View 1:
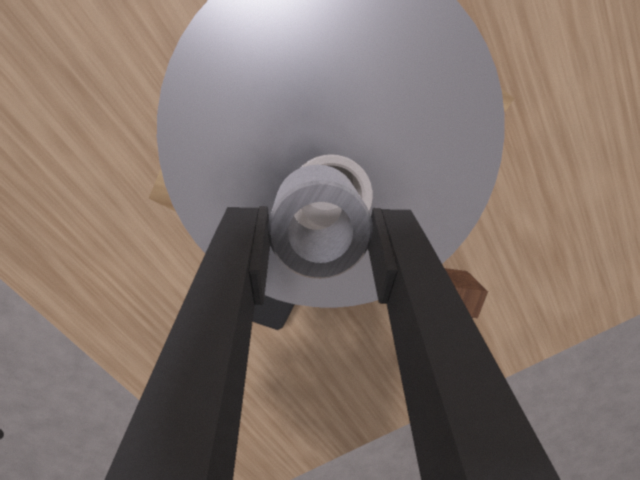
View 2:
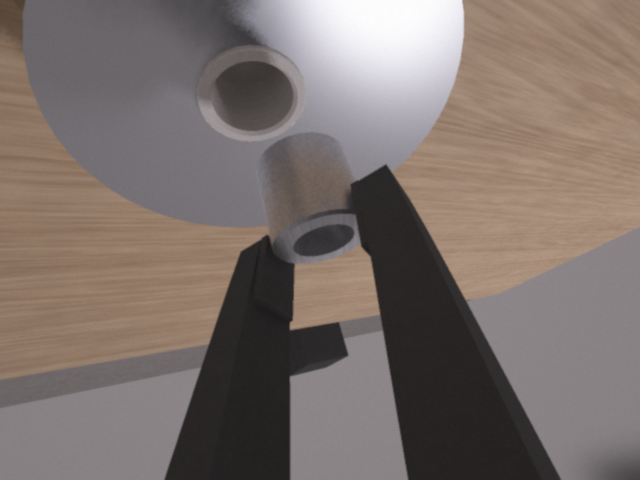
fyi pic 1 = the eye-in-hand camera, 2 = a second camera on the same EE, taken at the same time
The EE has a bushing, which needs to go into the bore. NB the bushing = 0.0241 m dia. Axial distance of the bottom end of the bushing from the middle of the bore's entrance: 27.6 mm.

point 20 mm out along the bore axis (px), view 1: (335, 213)
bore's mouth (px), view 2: (254, 102)
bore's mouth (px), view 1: (331, 198)
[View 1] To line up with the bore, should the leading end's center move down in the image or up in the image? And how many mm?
down, 4.8 mm
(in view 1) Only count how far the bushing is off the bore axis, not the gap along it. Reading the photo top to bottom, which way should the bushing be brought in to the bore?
Toward the bottom
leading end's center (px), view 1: (317, 206)
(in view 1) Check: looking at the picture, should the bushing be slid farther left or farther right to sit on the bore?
Farther right
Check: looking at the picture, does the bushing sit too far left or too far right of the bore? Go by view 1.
Too far left
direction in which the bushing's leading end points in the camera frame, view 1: [-0.07, -0.36, 0.93]
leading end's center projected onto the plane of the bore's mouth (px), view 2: (280, 98)
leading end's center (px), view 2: (301, 167)
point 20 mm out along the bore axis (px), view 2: (266, 151)
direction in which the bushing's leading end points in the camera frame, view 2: [-0.27, -0.85, 0.45]
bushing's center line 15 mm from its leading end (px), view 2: (315, 213)
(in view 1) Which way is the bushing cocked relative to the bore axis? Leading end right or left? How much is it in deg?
0.0 degrees
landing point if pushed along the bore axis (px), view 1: (314, 185)
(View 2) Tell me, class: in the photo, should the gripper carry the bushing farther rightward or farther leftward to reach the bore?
It should carry it farther leftward.
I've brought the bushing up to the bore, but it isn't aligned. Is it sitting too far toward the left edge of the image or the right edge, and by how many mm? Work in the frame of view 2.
The right edge, 7.9 mm
